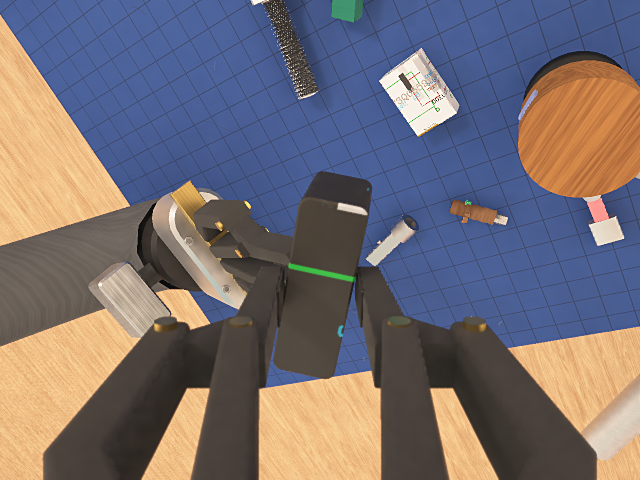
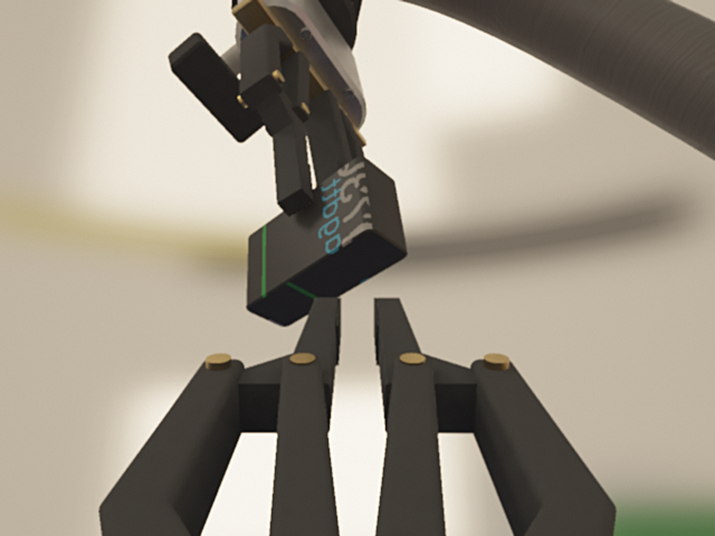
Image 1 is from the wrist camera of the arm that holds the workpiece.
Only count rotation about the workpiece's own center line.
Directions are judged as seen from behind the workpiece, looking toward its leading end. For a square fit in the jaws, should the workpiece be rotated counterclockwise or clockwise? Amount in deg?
10° counterclockwise
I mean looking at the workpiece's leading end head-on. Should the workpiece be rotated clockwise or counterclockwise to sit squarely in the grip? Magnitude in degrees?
10° clockwise
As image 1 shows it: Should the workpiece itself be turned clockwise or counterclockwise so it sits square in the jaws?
Counterclockwise
